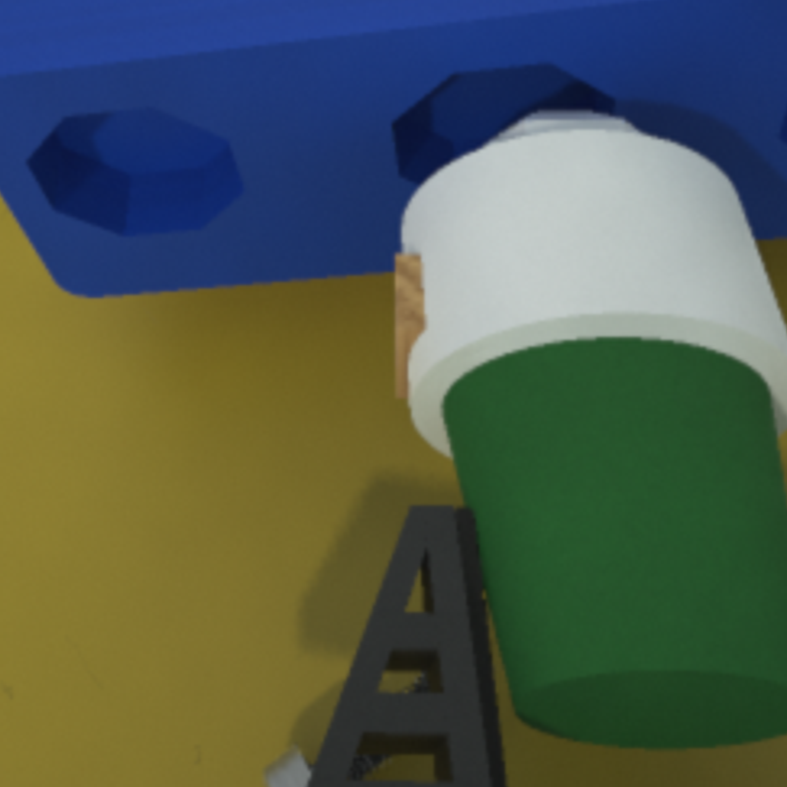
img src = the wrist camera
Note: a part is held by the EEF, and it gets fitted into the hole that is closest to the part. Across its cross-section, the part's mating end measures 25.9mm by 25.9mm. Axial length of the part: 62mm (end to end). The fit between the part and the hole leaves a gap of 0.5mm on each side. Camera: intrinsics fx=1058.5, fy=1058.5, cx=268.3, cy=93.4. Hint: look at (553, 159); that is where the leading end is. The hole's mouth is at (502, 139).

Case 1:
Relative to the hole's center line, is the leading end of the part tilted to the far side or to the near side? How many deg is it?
far side, 7 degrees

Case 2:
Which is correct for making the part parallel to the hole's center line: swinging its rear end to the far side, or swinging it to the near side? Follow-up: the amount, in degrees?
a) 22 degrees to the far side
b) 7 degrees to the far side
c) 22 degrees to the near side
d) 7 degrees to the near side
b

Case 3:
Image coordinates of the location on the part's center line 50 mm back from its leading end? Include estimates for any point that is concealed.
(633, 563)

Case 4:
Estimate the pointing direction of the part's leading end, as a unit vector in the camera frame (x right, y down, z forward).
[0.06, -0.67, 0.74]

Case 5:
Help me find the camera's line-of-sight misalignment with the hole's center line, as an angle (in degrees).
52 degrees

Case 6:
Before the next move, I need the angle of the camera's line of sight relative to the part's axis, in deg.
46 degrees

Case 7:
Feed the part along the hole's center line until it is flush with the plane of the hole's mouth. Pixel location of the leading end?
(548, 137)

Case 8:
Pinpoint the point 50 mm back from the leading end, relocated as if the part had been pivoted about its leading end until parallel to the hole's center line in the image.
(645, 588)

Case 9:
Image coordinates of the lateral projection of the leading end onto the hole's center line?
(506, 160)

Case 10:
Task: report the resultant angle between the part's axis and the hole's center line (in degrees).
7 degrees
